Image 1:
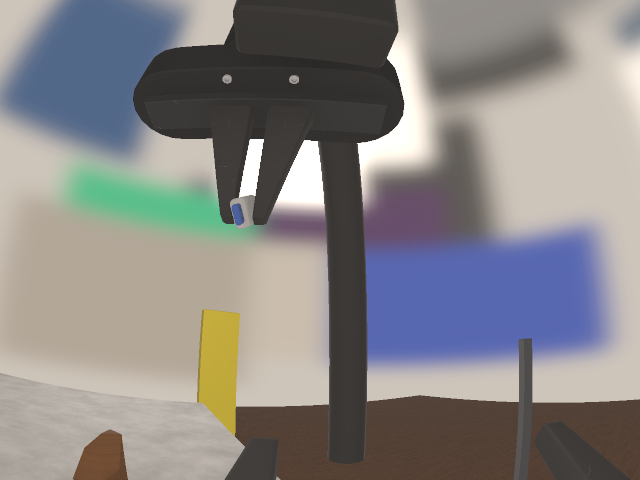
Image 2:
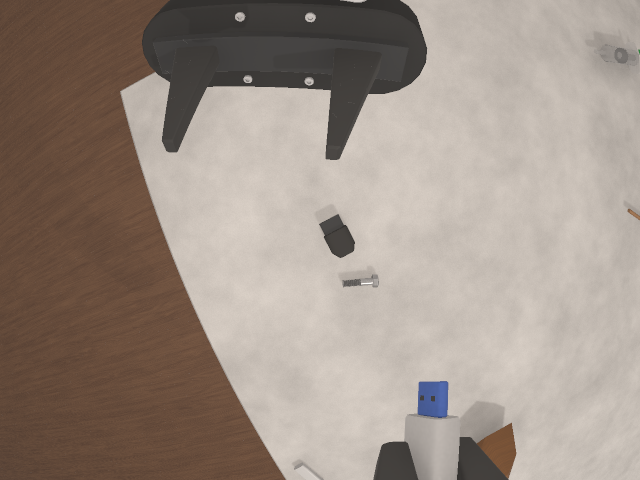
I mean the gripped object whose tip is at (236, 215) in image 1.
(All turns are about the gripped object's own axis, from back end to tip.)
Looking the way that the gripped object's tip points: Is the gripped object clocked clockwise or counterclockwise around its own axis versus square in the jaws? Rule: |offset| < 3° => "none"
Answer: Clockwise
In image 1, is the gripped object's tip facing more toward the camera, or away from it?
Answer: Toward
